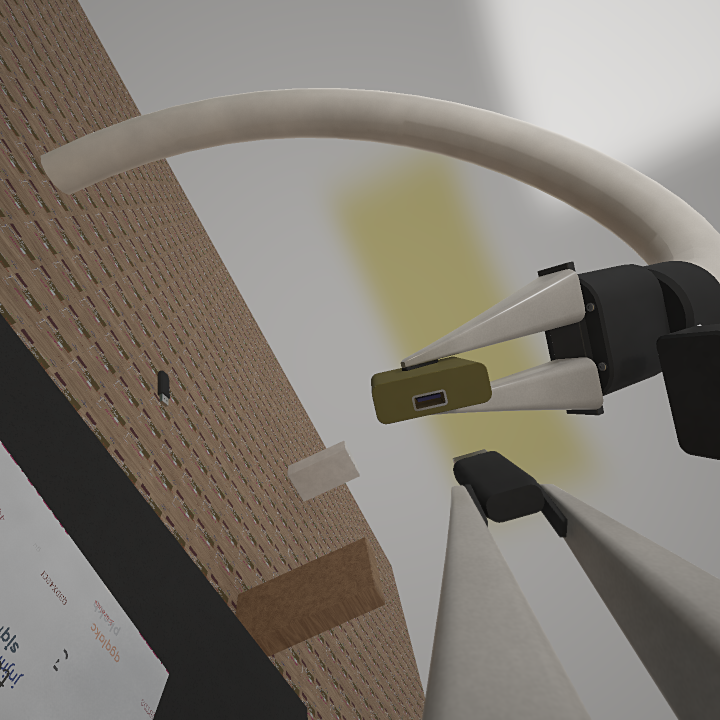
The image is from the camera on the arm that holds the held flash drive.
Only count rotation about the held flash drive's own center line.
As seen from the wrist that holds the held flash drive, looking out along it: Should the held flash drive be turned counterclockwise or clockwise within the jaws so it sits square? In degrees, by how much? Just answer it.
15° clockwise
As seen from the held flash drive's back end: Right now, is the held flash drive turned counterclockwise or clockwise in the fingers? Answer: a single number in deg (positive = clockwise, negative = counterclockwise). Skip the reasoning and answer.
-15
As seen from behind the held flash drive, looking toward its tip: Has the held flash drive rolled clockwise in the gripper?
no
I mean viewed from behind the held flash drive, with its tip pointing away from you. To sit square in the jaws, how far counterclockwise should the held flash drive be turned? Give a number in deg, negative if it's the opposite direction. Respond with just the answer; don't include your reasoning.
-15
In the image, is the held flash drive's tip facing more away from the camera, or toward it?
away
